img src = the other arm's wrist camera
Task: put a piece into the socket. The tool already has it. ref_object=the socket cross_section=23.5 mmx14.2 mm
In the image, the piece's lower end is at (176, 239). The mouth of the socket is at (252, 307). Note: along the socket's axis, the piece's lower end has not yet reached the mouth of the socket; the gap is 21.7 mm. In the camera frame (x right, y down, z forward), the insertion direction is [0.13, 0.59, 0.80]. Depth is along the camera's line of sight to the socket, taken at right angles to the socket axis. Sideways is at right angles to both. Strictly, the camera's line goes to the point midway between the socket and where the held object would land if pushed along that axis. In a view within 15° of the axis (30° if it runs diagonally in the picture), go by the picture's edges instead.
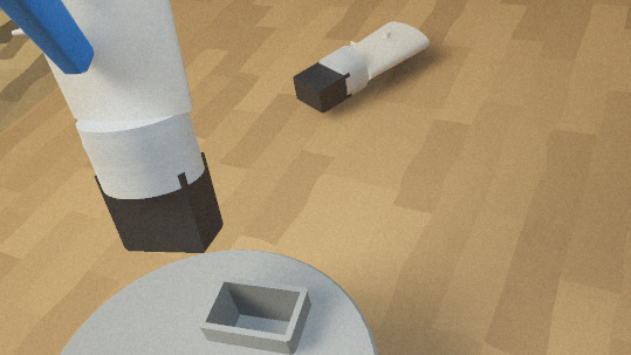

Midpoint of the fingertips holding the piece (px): (104, 9)
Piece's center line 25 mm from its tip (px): (142, 143)
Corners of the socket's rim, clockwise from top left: (224, 281), (300, 292), (285, 335), (205, 322)
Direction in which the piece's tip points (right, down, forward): [0.11, 0.78, 0.61]
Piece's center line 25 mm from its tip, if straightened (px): (131, 159)
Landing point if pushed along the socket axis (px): (204, 290)
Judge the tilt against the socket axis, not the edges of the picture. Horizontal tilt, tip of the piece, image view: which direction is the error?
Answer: Left
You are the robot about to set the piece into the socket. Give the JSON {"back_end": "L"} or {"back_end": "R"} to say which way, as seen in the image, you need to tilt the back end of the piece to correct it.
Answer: {"back_end": "L"}
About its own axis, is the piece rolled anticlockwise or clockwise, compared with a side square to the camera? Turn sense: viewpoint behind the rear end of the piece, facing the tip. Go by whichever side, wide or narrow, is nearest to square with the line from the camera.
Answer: Clockwise
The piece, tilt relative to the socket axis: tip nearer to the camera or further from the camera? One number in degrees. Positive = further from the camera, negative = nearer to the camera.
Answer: -13
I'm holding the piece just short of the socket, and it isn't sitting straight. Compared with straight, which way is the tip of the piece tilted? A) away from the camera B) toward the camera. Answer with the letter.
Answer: B
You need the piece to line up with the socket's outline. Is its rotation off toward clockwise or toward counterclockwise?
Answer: It's off toward counterclockwise.
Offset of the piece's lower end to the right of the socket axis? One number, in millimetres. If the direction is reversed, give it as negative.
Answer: -10.0
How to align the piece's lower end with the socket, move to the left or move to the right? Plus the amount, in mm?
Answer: 10.0 mm right
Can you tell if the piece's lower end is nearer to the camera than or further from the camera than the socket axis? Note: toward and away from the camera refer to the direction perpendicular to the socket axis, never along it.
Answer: Further
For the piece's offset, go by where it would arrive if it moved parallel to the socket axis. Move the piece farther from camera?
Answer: No
